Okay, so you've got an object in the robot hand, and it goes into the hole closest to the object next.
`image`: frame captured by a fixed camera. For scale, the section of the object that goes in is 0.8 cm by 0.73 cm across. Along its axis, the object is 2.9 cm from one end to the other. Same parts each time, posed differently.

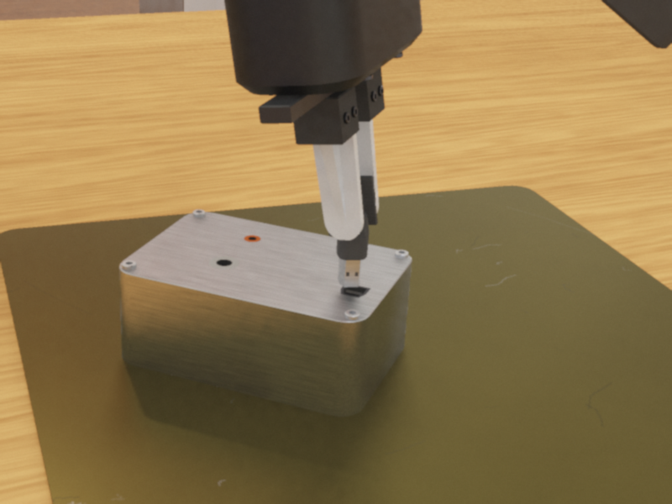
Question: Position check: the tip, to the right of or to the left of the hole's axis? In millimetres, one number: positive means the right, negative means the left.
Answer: -2.0
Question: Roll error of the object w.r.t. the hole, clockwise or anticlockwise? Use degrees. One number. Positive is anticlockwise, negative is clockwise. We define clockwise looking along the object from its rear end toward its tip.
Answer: 31
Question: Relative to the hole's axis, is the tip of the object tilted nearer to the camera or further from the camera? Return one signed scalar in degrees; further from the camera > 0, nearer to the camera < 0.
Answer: -1
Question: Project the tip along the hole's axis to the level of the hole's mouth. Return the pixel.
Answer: [348, 290]

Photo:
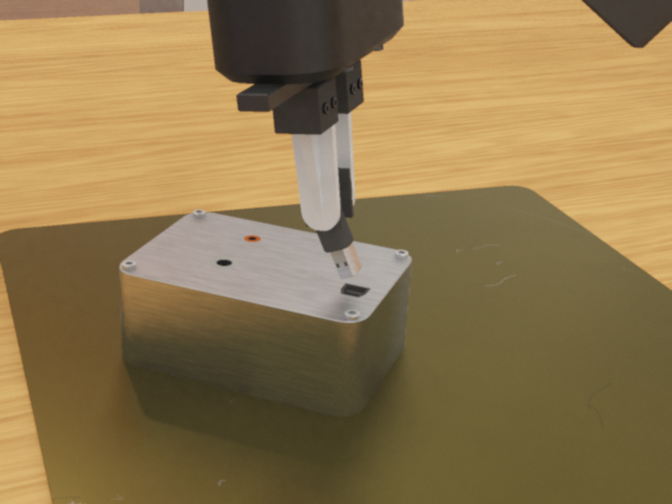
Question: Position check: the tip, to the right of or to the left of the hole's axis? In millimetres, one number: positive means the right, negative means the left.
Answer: -1.9
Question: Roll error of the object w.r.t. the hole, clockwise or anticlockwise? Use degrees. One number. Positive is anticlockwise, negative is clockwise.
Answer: 0
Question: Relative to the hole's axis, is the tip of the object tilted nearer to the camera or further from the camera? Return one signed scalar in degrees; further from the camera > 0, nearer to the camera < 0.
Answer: -4
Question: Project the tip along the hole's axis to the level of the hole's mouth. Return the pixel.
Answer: [349, 289]

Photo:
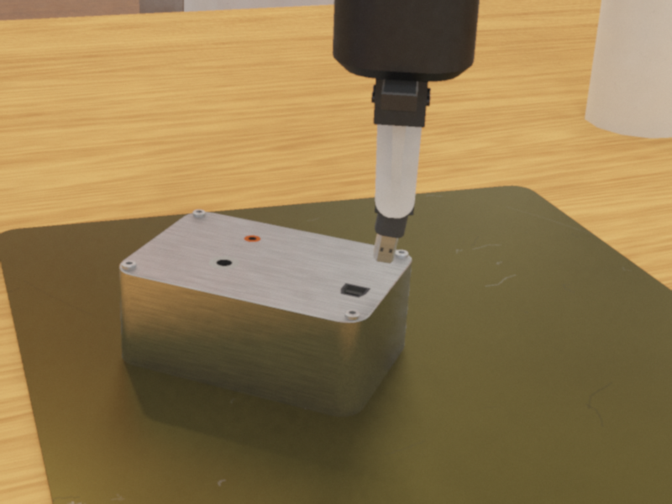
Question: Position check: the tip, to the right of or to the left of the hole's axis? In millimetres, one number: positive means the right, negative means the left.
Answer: 10.5
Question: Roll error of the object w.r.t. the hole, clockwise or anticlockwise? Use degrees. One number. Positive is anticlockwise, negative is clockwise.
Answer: 20
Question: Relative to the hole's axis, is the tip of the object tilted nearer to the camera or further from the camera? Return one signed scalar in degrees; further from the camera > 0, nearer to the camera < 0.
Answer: 3
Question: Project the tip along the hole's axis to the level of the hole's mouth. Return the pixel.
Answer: [381, 286]

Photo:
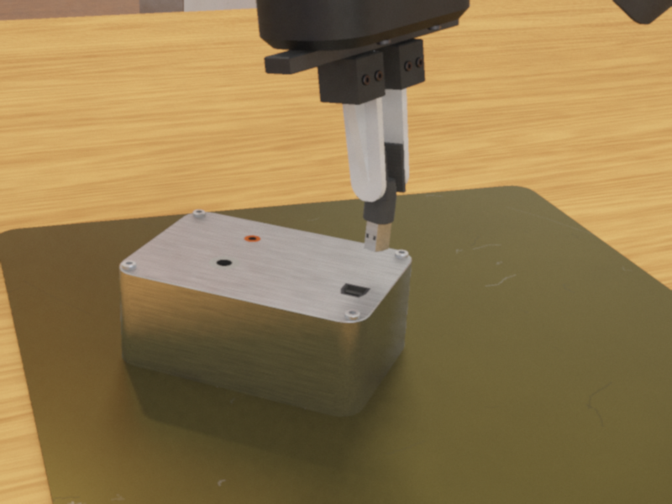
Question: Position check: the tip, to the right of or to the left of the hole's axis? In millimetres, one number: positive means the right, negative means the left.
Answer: 7.2
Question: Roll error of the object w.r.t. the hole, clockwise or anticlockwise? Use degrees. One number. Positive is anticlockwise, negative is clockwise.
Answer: -20
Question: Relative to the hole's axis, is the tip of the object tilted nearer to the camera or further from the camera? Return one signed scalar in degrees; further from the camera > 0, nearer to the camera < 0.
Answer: -5
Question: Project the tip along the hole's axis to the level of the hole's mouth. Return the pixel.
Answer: [373, 273]

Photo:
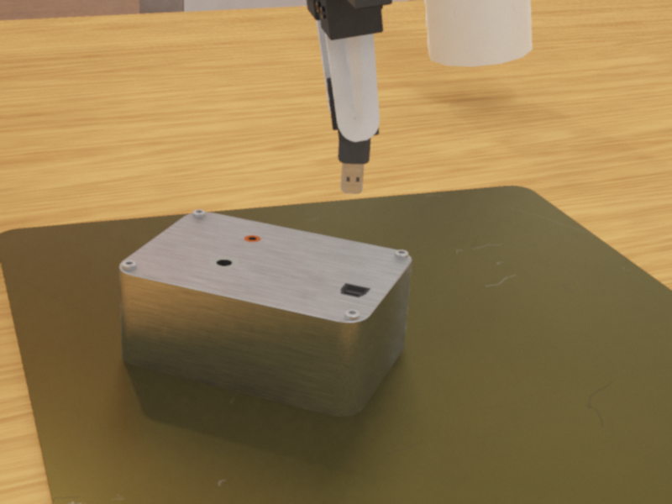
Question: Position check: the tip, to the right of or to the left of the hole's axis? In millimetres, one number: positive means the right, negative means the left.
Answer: -3.4
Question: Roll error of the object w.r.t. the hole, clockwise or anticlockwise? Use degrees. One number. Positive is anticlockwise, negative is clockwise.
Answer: 22
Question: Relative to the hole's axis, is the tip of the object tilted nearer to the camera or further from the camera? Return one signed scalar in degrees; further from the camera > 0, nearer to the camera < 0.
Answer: 0
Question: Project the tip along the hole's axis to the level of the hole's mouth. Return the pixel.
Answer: [344, 296]

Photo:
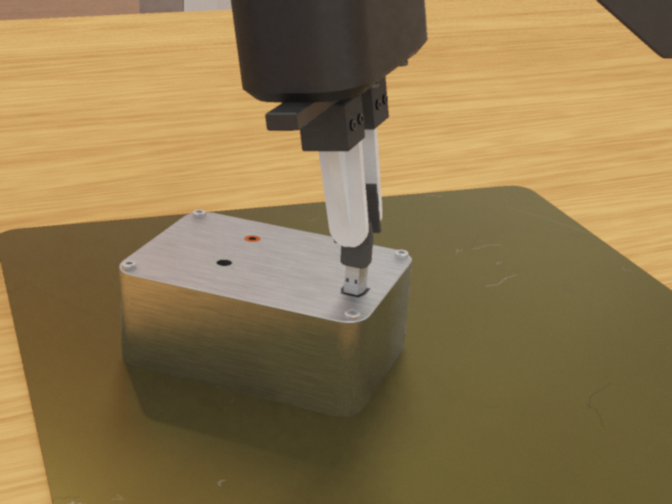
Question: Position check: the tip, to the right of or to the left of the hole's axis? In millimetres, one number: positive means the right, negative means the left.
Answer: 0.0
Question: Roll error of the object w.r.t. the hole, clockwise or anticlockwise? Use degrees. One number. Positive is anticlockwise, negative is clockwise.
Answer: 0
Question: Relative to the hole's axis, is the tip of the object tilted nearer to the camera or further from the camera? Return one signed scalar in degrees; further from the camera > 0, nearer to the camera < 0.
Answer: 0
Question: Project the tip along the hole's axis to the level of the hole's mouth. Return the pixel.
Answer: [353, 290]
